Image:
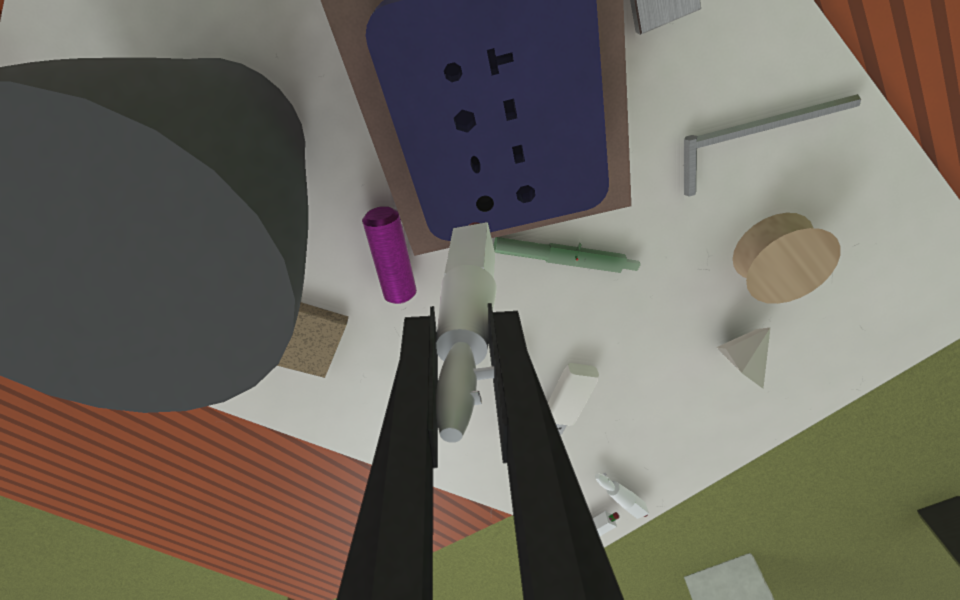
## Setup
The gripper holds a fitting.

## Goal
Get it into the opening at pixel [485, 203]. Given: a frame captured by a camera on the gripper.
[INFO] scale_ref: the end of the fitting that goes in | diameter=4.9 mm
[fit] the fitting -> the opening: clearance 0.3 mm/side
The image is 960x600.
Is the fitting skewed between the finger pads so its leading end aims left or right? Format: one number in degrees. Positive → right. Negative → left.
7
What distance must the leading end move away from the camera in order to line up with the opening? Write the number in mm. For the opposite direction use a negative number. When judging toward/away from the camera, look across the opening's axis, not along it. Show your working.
Leading end at (475, 229), opening at (485, 203)
Gap along the axis ≈ 24.3 mm
Pushed straight in, it lands at (471, 190)
Its miss has a component of 15.6 px closer to the camera
Scale that way ≈ 2.94 px/mm
Offset = 15.6 / 2.94 = 5.3 mm
Answer: 5.3
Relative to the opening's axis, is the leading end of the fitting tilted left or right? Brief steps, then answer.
Leading end at (475, 229)
50 mm back along its center line: (460, 358)
If it were straight, that would be at (491, 361)
The difference has a component of 30.0 px left
At about 5.26 px/mm, that's 30.0 / 5.26 = 5.7 mm
Its rear end leans asin(5.7 / 50) = 7° that way, so its leading end points right
Answer: right
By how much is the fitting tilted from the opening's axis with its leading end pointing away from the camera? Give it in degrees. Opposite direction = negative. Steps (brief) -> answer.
Leading end at (475, 229)
50 mm back along its center line: (460, 358)
If it were straight, that would be at (491, 361)
The difference has a component of 6.6 px closer to the camera
At about 3.78 px/mm, that's 6.6 / 3.78 = 1.7 mm
Its rear end leans asin(1.7 / 50) = 2° that way, so its leading end points farther from the camera
Answer: 2
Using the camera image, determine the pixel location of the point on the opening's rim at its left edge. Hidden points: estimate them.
(476, 205)
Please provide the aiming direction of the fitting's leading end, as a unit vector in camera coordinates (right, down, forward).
[0.05, -0.60, 0.80]
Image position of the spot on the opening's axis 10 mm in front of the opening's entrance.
(487, 219)
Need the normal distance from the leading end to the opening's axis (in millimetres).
6.4
